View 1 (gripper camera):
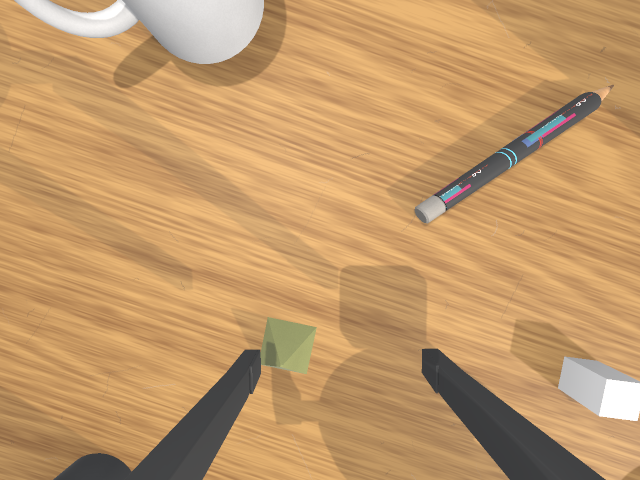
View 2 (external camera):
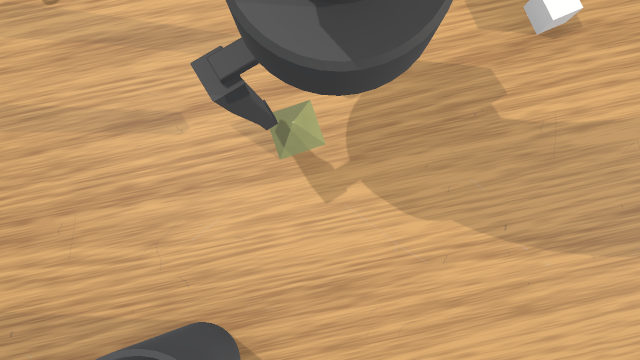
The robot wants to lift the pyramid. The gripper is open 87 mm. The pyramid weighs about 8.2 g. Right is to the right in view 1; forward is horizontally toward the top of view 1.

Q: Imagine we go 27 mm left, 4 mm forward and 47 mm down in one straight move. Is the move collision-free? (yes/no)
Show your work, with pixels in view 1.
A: Path of the gripper's tip: (341, 361) to (299, 318)
Height above the table: 32 mm to -15 mm
After 37 mm, a finger hits the table at (375, 338).
Answer: no
